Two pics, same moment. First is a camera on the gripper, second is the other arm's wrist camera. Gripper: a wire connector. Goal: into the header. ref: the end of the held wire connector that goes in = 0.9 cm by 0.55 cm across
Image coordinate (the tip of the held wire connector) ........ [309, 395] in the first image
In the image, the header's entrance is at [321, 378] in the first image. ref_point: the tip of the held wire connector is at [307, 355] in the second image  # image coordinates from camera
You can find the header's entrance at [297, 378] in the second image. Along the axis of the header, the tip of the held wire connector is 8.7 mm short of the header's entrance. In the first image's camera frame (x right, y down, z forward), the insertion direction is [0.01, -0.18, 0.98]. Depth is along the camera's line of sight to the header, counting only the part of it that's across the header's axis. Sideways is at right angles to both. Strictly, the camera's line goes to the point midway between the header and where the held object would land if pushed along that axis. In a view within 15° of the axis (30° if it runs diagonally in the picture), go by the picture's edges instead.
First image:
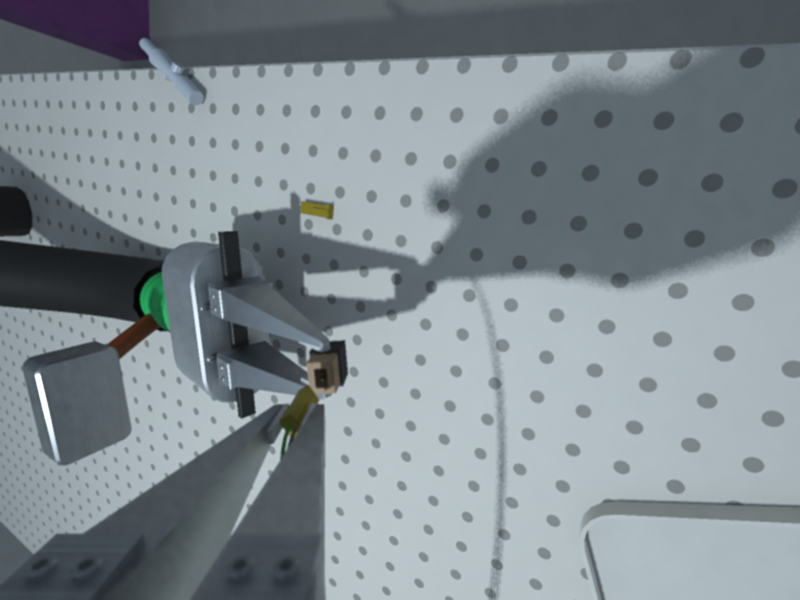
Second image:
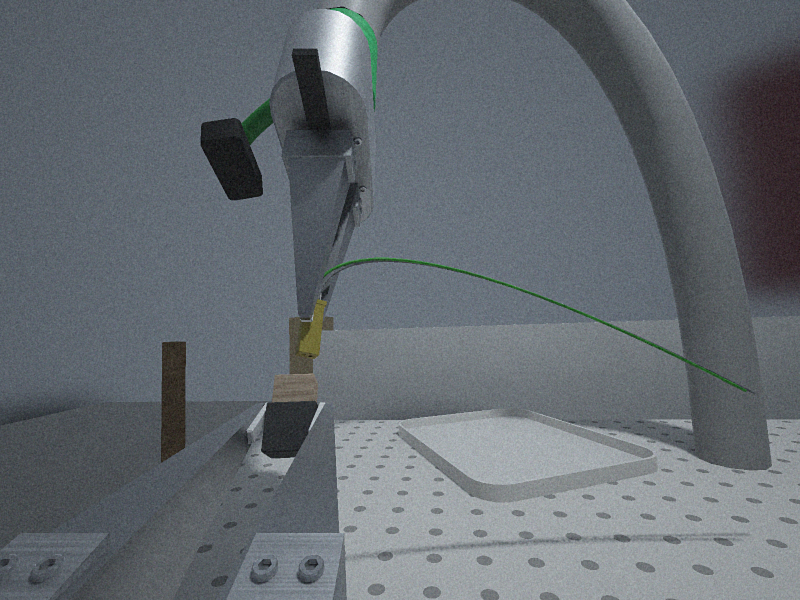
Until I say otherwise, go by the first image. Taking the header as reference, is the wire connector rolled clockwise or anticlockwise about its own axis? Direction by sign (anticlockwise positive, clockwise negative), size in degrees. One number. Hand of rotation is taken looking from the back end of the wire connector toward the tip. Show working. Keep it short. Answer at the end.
Across its tip, its midline runs from [303, 387] to [315, 403]
Matched to the header, that would run from [308, 385] to [310, 404]
So it's rolled about 29° anticlockwise
=> 29

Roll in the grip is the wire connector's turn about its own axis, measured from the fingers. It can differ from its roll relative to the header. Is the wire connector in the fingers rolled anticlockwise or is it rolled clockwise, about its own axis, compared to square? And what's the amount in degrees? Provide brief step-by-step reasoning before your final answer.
Across its tip, its midline runs from [303, 387] to [315, 403]
Square in the fingers, that would run from [308, 385] to [309, 404]
So it's rolled about 32° anticlockwise
=> anticlockwise, 32°

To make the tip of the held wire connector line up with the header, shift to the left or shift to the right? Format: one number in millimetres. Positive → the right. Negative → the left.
1.0

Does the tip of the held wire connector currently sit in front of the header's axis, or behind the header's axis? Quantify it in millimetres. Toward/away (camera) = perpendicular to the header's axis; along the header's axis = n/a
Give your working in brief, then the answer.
The first image: tip at [309, 395], header at [321, 378]
The second image: tip at [307, 355], header at [297, 378]
Let g be the gap along the axis, d the offset away from the first image's camera, and s the offset to the right in the first image
s ≈ -1.0 mm
In the first image it looks 8.6 mm out along the axis: 0.42 g + 0.91 d + 0.01 s = 8.6
In the second image it looks 9.7 mm out along the axis: 0.95 g + 0.22 d - 0.23 s = 9.7
Solving: g = 8.7 mm, d = 5.4 mm
=> behind, 5.4 mm

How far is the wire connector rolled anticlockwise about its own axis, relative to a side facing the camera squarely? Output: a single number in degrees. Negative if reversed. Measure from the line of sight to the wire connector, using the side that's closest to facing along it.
-30

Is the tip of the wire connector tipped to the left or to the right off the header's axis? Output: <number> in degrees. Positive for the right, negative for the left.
-1

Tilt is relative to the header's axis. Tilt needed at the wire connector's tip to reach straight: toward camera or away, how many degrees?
Away, 2°

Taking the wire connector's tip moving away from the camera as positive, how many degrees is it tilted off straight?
-2°

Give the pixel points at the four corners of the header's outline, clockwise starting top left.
[313, 368], [326, 368], [328, 387], [315, 388]

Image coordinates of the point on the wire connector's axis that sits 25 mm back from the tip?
[293, 425]

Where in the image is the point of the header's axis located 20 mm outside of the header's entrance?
[310, 396]

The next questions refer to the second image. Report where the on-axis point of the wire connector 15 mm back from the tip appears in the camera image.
[310, 323]

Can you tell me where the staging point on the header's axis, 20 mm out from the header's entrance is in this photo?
[300, 335]

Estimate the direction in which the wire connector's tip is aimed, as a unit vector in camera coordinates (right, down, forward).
[0.01, 0.87, -0.50]

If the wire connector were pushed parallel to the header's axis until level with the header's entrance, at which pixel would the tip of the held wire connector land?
[305, 375]

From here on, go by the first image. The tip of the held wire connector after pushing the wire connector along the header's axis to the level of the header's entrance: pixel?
[313, 387]
